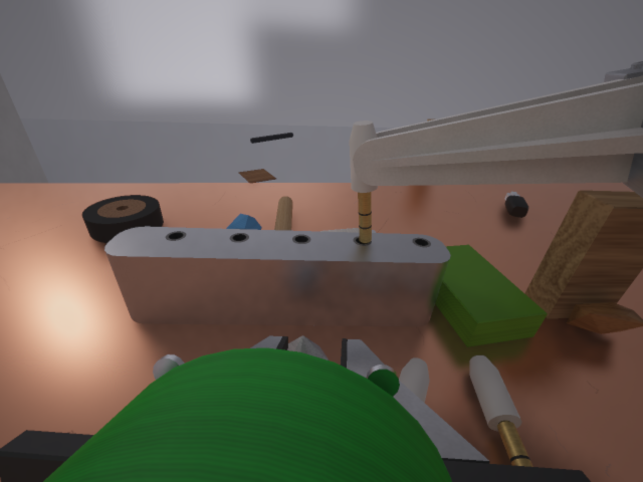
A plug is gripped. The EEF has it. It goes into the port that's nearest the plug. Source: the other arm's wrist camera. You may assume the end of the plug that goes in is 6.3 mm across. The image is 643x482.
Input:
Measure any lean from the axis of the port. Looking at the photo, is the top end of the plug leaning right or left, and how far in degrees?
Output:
Left, 8°
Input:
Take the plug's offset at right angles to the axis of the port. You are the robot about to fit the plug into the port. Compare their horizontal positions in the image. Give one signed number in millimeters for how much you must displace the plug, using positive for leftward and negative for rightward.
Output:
+1.6 mm
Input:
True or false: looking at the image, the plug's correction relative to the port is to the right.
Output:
False
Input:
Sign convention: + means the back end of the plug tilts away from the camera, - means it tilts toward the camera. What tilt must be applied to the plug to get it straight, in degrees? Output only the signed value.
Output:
+3
